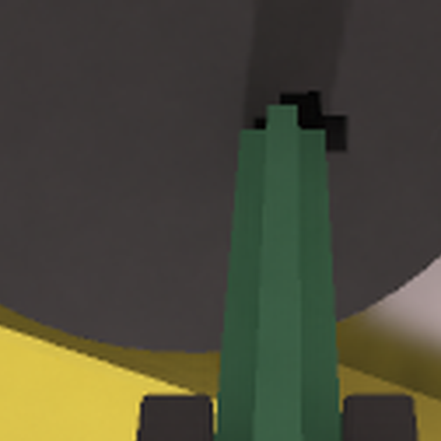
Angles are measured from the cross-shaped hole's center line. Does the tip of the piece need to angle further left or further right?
Further left
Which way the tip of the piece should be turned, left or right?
It should be turned to the left.
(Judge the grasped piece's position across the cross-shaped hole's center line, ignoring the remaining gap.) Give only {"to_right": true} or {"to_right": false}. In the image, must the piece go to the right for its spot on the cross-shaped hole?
{"to_right": true}
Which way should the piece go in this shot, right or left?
It should go right.
